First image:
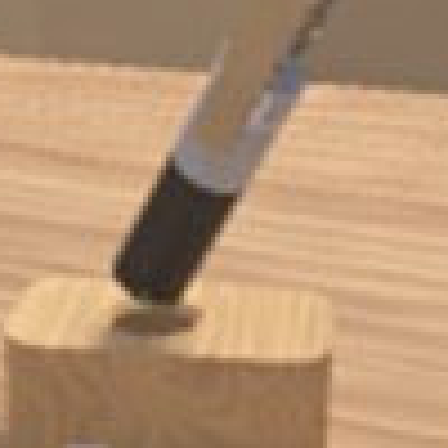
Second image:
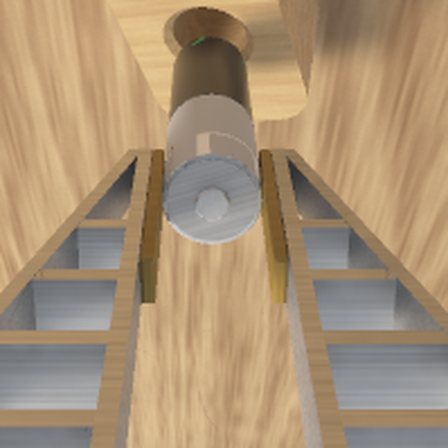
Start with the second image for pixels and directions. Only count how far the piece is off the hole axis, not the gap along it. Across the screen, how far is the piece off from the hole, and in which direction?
1.7 mm to the right
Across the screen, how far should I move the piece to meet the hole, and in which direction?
1.7 mm to the left
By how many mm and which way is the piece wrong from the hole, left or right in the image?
1.7 mm right
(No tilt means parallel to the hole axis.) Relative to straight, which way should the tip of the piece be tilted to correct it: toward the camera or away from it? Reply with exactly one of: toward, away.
toward
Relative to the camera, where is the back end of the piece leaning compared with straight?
Toward the camera
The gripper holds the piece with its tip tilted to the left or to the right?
The tip is tilted to the left.
